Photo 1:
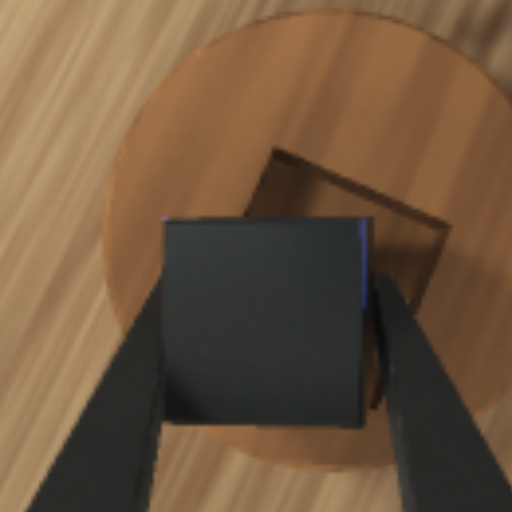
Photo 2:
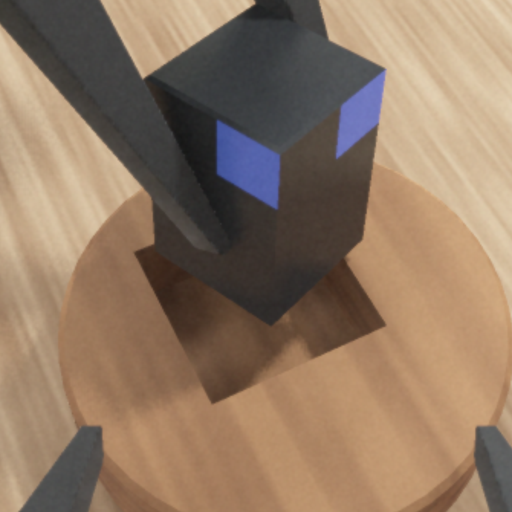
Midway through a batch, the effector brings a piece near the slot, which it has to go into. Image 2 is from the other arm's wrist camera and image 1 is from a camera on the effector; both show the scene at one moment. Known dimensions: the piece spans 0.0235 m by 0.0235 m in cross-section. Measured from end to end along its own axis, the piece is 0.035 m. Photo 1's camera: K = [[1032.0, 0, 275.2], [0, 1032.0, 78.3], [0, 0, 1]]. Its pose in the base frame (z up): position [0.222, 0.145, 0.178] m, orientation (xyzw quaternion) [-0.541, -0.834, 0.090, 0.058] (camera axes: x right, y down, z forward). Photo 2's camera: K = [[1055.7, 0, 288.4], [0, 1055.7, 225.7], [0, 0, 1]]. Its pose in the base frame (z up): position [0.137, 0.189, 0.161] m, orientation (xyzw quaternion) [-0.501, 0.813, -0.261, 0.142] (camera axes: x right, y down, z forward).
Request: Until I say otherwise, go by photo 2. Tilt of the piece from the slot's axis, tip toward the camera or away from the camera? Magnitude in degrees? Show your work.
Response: If it were straight, the piece would be seen about 33° from end-on
It's seen about 43° from end-on
Its rear end leans 43 - 33 = 10° away from the camera, so its tip points toward the camera
Final answer: 10° toward
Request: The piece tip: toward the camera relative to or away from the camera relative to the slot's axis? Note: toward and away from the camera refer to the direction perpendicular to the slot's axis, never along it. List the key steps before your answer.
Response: Tip at (260, 247), slot at (257, 288)
Gap along the axis ≈ 3.7 mm
Pushed straight in, it lands at (259, 260)
Its miss has a component of 28.0 px away from the camera
Scale that way ≈ 5.28 px/mm
Offset = 28.0 / 5.28 = 5.3 mm
Final answer: away
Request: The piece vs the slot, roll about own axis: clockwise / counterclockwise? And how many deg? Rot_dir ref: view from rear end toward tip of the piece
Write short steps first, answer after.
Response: Across its tip, its midline runs from (207, 215) to (315, 282)
Matched to the slot, that would run from (230, 203) to (292, 295)
So it's rolled about 24° counterclockwise
Final answer: 24° counterclockwise
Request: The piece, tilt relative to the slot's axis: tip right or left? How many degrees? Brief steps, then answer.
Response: Tip at (260, 247)
30 mm back along its center line: (265, 101)
If it were straight, that would be at (261, 126)
The difference has a component of 3.5 px right
At about 7.27 px/mm, that's 3.5 / 7.27 = 0.5 mm
Its rear end leans asin(0.5 / 30) = 1° that way, so its tip points left
Final answer: 1° left
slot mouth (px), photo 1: (324, 275)
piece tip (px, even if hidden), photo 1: (296, 295)
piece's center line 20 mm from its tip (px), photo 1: (278, 308)
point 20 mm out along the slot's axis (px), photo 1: (331, 270)
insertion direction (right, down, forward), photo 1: [0.00, 0.21, 0.98]
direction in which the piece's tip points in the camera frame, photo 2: [-0.04, 0.69, 0.72]
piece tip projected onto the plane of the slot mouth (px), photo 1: (296, 295)
